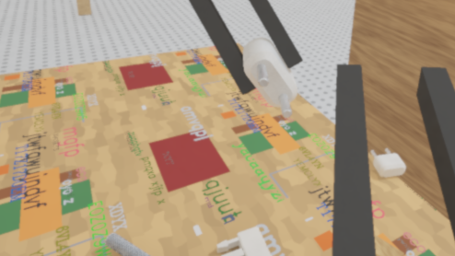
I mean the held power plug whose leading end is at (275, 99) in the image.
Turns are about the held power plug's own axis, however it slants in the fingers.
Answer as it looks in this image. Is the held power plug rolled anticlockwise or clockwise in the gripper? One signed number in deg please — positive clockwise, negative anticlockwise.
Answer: -4

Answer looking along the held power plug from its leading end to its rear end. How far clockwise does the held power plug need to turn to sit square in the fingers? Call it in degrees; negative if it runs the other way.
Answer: 4
